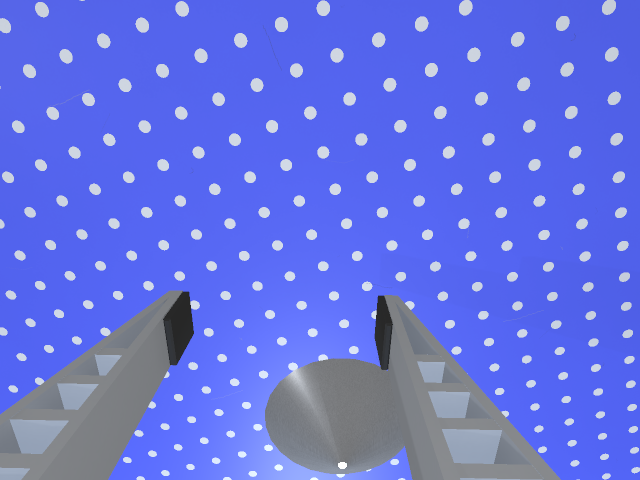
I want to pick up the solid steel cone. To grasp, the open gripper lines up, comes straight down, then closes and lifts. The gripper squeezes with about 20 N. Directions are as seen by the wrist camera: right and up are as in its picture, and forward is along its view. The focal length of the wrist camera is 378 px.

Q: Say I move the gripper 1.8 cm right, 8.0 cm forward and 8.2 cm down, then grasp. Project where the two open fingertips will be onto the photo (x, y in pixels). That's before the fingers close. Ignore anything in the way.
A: [283, 448] and [389, 451]

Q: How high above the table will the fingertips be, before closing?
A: 1.6 cm

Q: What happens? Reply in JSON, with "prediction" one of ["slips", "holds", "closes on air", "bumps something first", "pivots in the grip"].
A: {"prediction": "slips"}

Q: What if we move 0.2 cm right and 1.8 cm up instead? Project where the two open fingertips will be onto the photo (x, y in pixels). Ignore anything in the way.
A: [200, 248] and [383, 252]
